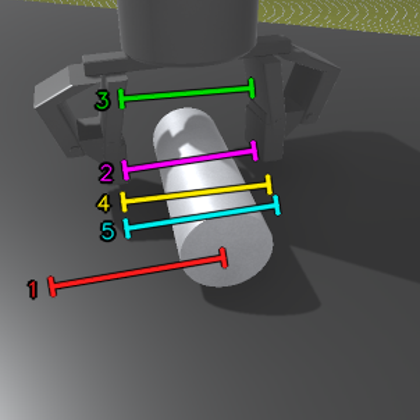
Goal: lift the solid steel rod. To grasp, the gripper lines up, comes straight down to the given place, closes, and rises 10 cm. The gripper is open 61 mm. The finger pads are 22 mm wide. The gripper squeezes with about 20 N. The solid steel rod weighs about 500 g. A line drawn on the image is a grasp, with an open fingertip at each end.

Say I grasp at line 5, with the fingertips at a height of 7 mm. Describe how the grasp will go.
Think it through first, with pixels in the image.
Open fingertips: (126, 228) and (276, 205)
Way in: clear.
The fingers overlap it by 24 mm from their tips.
Width at the pads: 31 mm
Once gripped, the pads press on it head-on.
Weight: about 500 g
Center of mass: (202, 184), 10 mm horizontally from the middle of where it's gripped
The pads can hold that.
Answer: It's held firmly, and lifts cleanly.
